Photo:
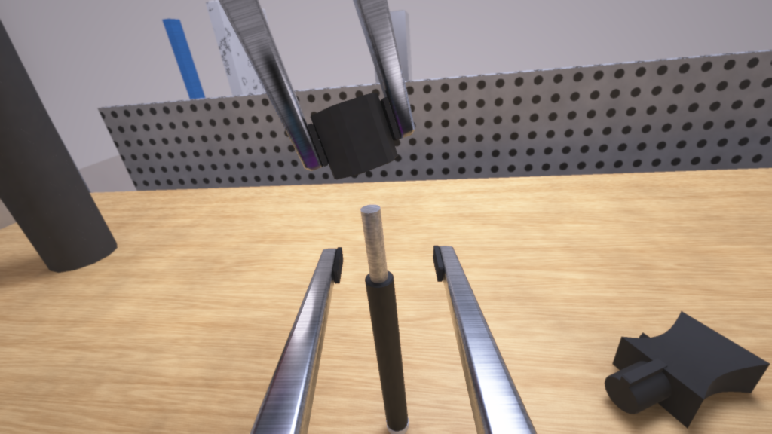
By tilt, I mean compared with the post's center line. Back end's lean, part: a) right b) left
b
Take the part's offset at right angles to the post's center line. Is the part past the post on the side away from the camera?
No
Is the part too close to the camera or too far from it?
Too close
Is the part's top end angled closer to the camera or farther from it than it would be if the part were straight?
It's angled farther from the camera.
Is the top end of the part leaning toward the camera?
No
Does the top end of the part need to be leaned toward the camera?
Yes
